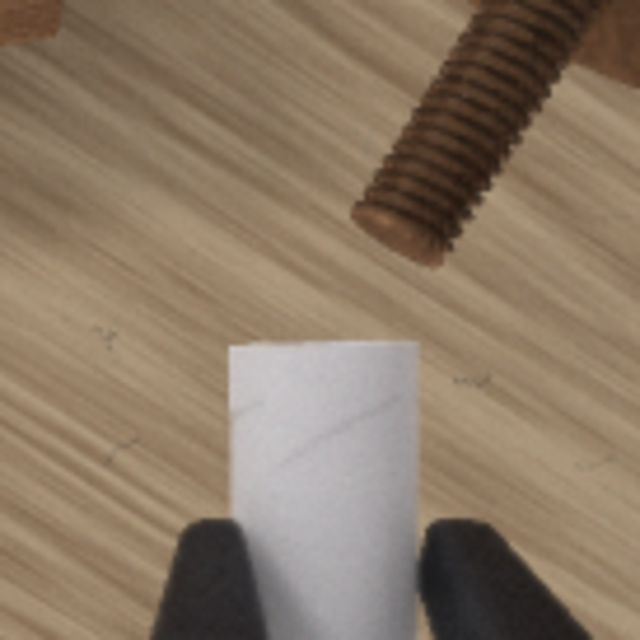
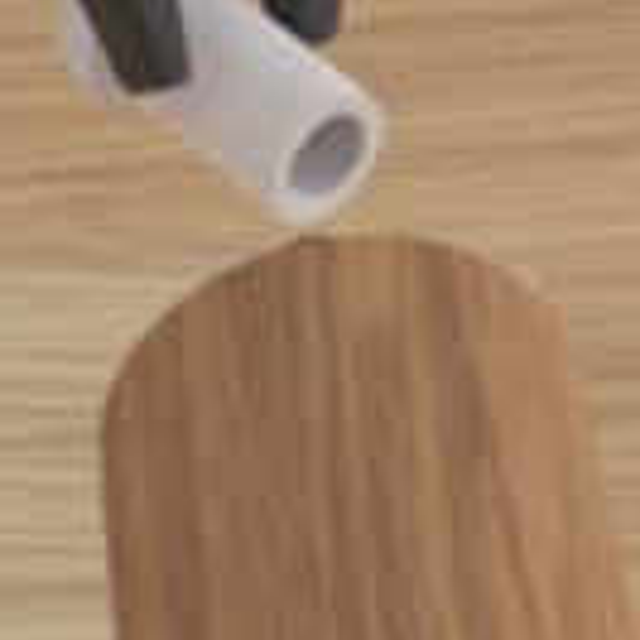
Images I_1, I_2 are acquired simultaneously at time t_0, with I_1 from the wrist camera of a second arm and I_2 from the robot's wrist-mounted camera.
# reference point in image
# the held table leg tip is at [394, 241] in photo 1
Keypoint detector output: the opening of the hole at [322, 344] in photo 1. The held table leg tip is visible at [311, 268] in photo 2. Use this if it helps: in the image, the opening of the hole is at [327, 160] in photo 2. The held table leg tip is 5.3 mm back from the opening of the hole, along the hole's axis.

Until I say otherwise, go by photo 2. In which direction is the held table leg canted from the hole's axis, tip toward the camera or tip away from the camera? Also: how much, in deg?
Away, 25°
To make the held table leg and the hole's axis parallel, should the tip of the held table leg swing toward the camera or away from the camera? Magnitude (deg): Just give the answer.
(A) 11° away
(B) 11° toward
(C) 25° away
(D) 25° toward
D
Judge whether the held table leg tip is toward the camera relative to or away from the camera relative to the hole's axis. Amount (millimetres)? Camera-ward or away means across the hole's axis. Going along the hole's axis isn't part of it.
Toward, 1 mm
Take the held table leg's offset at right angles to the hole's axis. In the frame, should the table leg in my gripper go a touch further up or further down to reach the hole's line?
up
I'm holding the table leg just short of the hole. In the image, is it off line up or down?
down
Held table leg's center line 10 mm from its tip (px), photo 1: [495, 81]
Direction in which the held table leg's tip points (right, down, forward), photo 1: [-0.52, 0.85, 0.08]
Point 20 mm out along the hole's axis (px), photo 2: [524, 317]
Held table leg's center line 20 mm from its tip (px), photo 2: [341, 467]
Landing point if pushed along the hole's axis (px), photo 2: [263, 228]
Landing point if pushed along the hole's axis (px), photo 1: [394, 339]
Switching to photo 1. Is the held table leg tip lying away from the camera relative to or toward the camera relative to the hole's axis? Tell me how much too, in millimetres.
Away, 5 mm
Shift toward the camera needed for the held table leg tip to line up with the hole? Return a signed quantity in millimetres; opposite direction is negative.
5
